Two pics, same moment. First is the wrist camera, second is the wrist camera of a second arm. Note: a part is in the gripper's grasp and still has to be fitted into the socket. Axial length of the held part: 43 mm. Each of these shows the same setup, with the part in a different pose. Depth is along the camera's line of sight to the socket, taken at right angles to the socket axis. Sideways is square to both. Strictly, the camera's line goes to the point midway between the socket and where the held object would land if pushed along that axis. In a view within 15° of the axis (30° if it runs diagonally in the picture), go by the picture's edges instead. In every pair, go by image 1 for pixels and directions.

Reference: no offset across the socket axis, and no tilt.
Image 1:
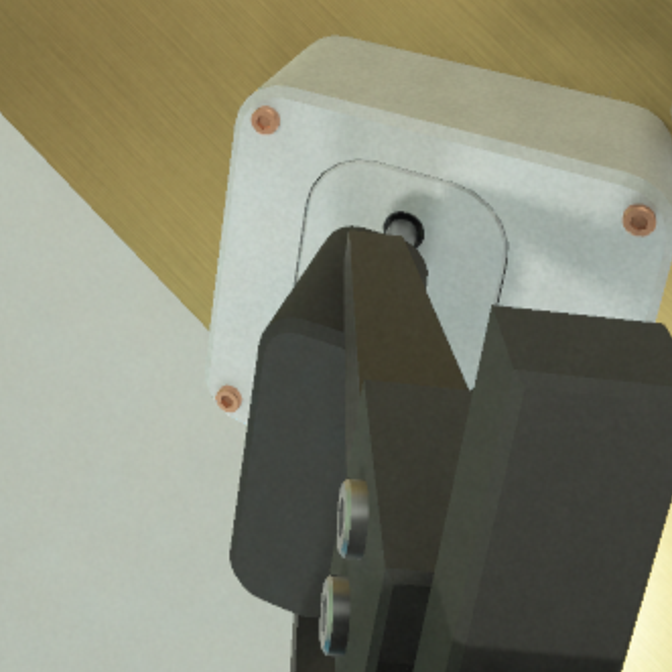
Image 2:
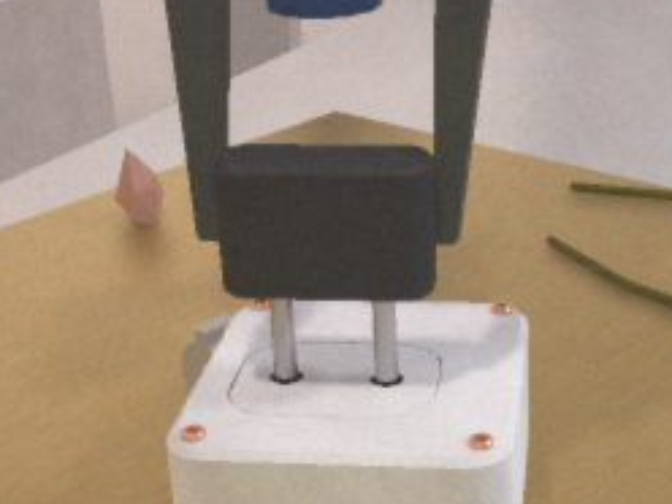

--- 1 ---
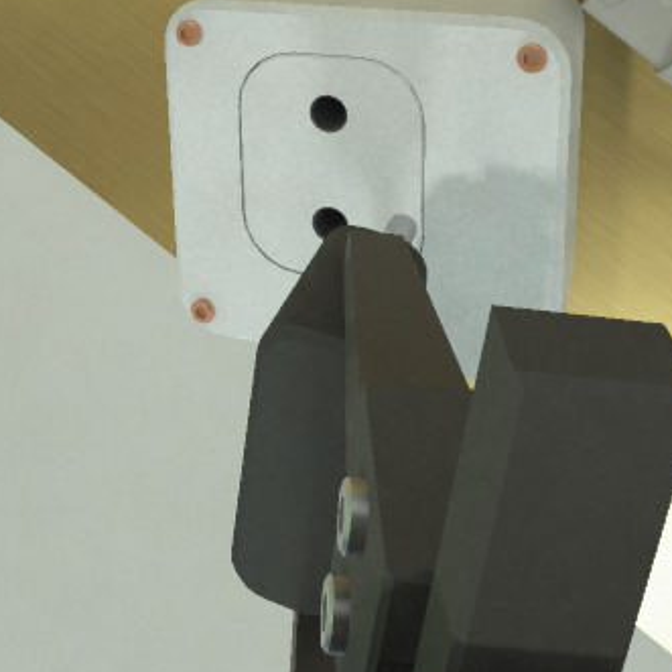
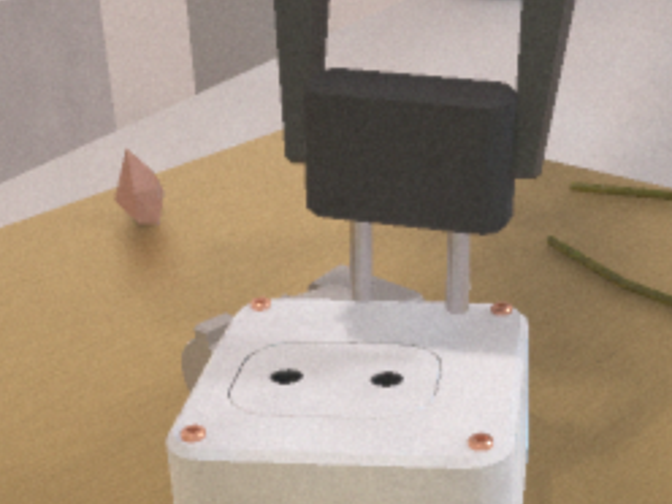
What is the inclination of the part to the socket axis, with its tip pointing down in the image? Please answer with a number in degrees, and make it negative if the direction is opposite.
-2
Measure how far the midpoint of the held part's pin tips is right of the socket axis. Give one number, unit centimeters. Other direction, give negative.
1.32
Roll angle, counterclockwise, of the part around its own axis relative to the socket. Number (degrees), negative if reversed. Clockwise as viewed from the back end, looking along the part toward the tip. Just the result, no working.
-9
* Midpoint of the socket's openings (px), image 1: (329, 170)
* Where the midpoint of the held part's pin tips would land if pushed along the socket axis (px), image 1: (408, 252)
